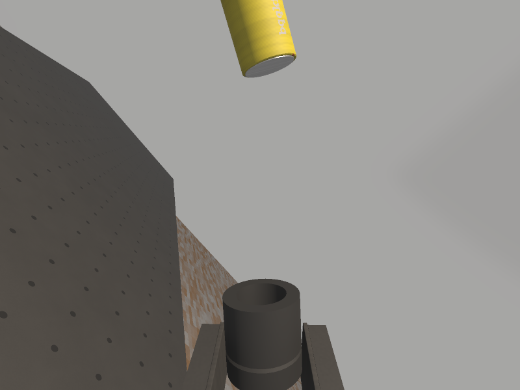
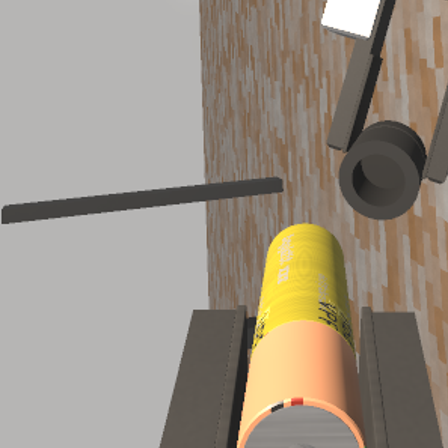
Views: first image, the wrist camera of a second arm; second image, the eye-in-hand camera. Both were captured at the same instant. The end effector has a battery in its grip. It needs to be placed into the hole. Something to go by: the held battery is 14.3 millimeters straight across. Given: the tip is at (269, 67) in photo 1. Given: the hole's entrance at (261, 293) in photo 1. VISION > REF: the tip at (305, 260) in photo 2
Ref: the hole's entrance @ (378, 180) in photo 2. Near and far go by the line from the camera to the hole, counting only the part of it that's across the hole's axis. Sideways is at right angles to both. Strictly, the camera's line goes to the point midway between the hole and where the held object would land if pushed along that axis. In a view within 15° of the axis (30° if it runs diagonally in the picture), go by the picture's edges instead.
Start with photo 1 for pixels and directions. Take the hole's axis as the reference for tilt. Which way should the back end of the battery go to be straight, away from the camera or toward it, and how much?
Away from the camera, 5.5 degrees.
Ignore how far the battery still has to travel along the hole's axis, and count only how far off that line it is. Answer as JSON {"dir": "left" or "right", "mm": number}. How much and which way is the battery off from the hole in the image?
{"dir": "right", "mm": 5.0}
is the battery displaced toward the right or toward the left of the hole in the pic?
toward the right
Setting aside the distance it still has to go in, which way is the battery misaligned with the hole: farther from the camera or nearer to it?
Nearer
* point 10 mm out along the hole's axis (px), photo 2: (372, 193)
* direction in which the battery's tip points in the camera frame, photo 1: [0.29, 0.94, 0.19]
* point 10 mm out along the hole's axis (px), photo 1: (259, 260)
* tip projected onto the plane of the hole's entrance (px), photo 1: (279, 299)
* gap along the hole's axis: 61.5 mm
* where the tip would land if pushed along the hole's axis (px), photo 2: (364, 159)
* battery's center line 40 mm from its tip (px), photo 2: (302, 402)
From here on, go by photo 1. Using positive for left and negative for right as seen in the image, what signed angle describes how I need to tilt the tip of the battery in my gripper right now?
14.2°
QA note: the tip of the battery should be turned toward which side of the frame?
Left
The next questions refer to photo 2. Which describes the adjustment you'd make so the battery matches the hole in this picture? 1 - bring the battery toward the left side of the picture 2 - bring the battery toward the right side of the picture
2
